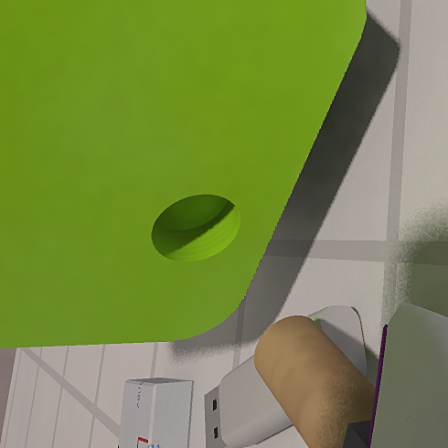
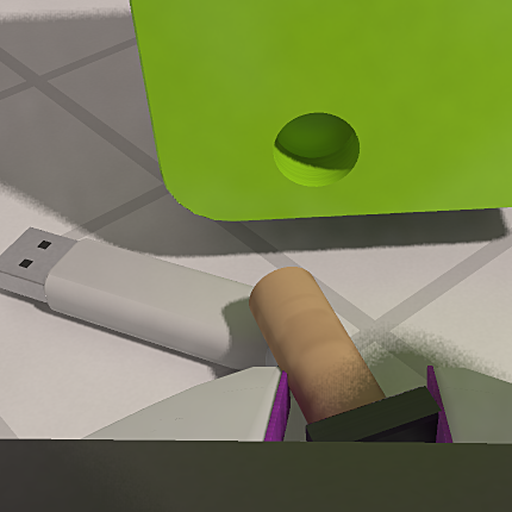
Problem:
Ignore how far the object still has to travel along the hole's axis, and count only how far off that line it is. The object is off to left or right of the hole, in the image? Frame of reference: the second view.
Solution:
Left
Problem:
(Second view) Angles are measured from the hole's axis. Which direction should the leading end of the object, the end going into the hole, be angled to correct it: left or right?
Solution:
right
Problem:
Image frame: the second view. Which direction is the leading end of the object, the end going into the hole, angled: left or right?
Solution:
left
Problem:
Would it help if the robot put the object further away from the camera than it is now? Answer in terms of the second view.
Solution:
No
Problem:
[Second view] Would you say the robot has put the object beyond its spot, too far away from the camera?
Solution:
Yes
